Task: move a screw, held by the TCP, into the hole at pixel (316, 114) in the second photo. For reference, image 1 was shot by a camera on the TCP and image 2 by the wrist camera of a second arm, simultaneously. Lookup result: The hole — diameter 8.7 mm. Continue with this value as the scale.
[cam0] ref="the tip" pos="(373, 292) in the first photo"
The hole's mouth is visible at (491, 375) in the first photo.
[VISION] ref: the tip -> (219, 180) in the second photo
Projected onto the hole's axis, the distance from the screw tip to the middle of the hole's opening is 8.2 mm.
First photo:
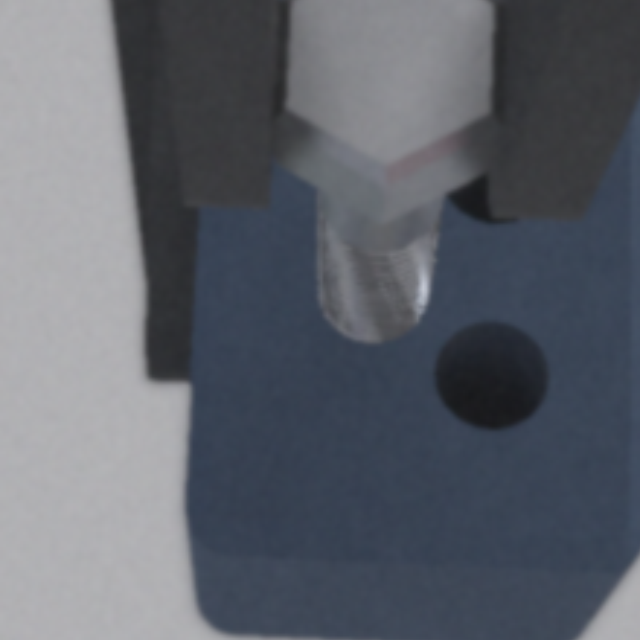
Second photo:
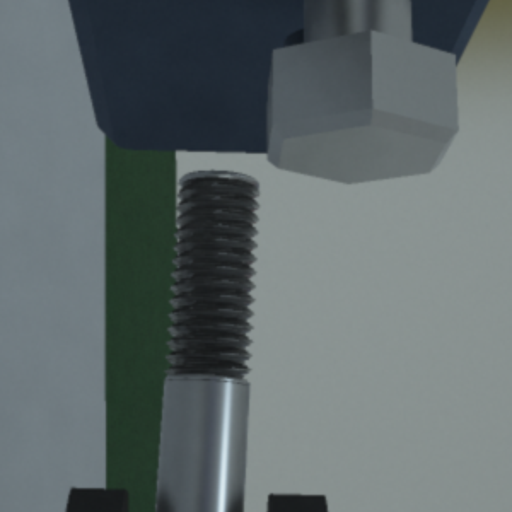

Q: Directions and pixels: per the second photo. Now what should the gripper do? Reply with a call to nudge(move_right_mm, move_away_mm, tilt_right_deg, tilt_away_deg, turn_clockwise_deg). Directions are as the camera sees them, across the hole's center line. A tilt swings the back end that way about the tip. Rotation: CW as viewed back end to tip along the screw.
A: nudge(9.3, 3.4, 2, -3, 0)
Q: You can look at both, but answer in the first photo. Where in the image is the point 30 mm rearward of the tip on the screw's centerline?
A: (385, 120)
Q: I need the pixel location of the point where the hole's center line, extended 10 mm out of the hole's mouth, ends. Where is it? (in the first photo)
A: (507, 328)
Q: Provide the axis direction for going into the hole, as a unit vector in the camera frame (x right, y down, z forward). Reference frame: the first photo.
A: [0.03, 0.24, 0.97]
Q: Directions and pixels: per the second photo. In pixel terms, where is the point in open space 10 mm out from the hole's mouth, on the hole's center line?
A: (316, 210)
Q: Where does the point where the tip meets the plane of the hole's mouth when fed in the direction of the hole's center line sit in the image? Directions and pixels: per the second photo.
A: (221, 100)
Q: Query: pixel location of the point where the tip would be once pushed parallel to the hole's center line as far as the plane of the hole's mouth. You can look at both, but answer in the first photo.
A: (367, 333)
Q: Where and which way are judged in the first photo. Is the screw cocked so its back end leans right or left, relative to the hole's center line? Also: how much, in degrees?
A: Left, 1 degree
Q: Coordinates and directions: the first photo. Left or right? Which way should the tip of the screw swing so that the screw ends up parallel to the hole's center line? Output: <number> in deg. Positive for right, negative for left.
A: -1
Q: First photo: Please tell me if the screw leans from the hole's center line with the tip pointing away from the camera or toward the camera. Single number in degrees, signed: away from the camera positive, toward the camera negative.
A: 3
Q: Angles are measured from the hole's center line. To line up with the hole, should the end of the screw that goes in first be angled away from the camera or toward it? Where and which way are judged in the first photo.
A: toward
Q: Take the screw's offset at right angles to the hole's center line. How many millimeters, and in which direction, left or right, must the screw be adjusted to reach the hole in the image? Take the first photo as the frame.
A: 9.8 mm, right
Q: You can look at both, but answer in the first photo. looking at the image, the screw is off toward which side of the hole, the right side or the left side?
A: the left side
